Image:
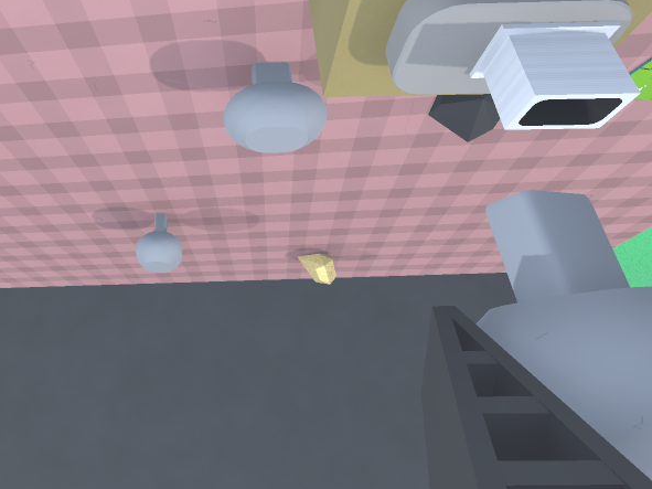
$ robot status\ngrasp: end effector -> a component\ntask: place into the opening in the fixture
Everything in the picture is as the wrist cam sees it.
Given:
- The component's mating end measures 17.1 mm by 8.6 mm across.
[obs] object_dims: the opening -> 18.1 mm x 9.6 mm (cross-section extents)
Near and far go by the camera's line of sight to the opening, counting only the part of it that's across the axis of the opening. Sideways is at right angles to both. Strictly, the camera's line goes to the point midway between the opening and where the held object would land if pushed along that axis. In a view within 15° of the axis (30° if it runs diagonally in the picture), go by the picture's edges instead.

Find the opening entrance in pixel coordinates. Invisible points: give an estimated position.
(568, 112)

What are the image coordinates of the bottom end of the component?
(535, 200)

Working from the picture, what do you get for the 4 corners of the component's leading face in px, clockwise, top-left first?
(481, 207), (526, 189), (589, 194), (542, 210)

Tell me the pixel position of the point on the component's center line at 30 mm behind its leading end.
(616, 399)

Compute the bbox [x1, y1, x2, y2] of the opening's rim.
[514, 97, 627, 126]

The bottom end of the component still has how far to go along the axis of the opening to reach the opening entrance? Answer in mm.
26.3 mm

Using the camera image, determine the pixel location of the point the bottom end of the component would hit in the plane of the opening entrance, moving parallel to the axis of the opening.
(488, 80)

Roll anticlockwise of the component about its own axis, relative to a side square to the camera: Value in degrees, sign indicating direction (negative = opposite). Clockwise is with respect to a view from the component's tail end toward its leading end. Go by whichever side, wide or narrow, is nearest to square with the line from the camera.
29.7

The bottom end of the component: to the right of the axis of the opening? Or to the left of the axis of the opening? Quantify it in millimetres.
Left, 10.3 mm

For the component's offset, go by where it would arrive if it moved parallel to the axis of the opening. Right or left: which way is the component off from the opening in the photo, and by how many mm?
Left, 10.3 mm

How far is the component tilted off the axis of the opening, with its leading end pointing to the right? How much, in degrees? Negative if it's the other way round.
-0.4

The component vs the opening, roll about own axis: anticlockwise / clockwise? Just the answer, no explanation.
Clockwise

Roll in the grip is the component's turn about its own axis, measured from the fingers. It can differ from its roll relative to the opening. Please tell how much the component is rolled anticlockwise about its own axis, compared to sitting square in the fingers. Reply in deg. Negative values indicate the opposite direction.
-22.8

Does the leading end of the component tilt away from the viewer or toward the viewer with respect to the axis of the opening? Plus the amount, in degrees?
Toward, 8.5°

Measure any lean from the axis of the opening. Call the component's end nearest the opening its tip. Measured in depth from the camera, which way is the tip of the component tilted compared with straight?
Toward the camera

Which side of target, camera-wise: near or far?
Near.

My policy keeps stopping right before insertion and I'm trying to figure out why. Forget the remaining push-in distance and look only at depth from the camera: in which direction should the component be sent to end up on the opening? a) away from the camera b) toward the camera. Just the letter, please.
a

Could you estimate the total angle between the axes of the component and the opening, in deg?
8.5°

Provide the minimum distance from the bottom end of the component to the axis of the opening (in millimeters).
25.0 mm
